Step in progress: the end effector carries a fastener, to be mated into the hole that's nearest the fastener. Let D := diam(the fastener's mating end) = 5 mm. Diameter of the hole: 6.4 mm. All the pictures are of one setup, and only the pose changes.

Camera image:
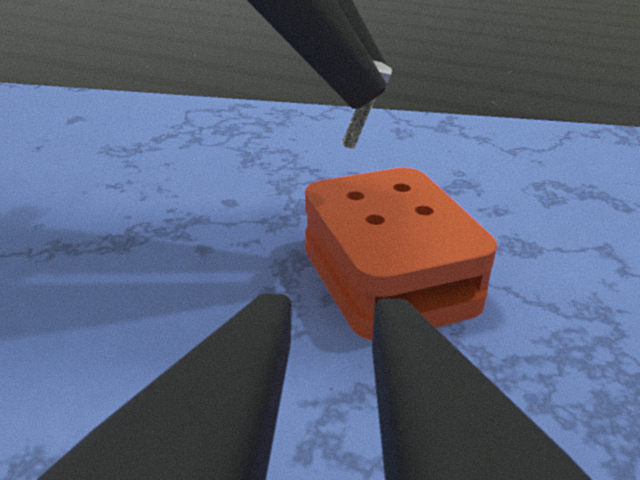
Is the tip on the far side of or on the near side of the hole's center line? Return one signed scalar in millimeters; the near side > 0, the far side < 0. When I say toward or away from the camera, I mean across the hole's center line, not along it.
0.5

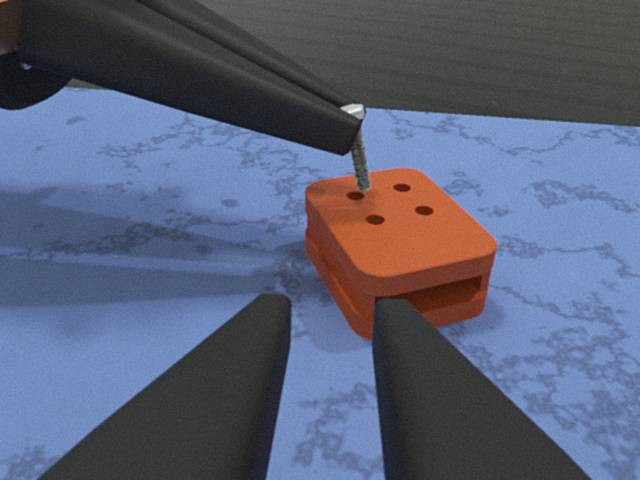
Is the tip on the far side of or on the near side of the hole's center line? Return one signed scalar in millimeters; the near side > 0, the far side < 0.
3.2
